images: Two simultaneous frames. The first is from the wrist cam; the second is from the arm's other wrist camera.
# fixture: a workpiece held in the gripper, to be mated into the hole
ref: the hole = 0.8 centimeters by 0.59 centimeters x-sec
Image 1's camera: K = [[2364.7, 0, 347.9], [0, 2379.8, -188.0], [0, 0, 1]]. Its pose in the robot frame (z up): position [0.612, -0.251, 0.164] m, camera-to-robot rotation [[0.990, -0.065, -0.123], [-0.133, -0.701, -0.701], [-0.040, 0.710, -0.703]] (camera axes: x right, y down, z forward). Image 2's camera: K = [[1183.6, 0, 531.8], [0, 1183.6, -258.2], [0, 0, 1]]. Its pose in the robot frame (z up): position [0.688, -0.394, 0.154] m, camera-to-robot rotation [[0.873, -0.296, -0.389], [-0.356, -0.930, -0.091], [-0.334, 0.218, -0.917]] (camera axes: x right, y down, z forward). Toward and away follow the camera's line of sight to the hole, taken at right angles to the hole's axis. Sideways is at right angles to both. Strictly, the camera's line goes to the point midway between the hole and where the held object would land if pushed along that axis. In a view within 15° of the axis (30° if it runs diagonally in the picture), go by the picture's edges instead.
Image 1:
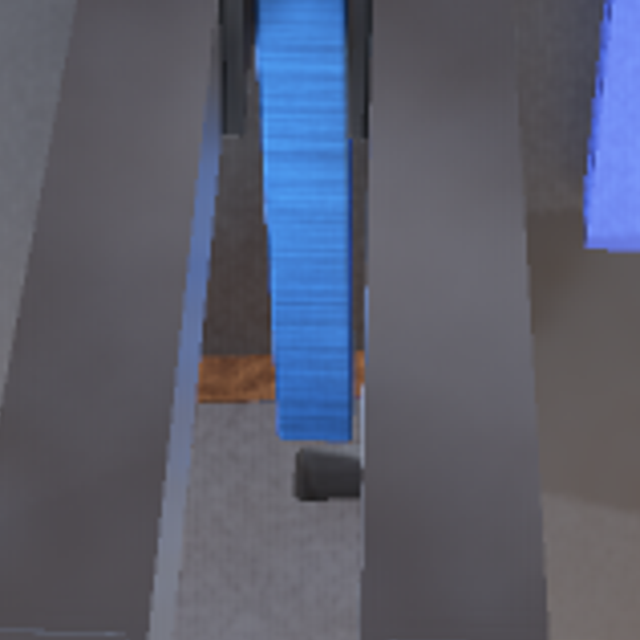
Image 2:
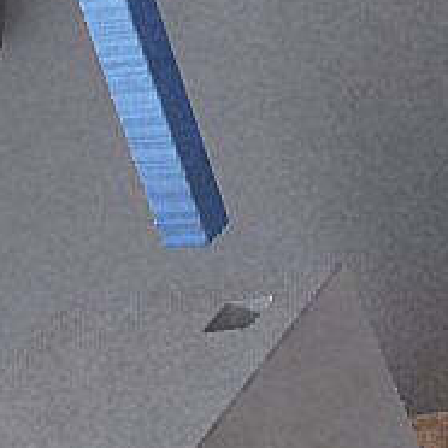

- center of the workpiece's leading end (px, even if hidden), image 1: [316, 419]
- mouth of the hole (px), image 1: [334, 472]
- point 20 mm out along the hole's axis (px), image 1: [304, 363]
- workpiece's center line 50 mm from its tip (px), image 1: [306, 108]
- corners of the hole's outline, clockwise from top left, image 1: [296, 446], [375, 444], [373, 499], [292, 501]
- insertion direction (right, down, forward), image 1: [0.13, 0.70, 0.70]
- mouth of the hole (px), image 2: [237, 314]
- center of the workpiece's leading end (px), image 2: [197, 236]
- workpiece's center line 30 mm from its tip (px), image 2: [122, 14]
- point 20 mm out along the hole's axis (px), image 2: [176, 171]
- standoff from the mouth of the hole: 11.6 mm
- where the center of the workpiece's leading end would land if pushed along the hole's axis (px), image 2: [233, 319]
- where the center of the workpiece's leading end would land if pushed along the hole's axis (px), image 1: [333, 481]

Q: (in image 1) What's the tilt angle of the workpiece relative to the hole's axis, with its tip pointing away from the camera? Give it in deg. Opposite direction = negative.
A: 4

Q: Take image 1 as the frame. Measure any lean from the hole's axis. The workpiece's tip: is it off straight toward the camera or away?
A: Away, by 4°.

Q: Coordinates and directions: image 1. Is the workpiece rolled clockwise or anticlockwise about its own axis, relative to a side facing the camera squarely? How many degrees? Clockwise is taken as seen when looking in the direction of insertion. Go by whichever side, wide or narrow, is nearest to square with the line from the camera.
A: clockwise, 4°

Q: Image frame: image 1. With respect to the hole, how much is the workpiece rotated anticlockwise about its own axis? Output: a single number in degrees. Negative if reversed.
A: 0

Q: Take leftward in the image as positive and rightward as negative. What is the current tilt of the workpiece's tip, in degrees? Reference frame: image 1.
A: 7°

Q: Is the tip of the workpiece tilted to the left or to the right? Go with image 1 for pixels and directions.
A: The tip is tilted to the left.
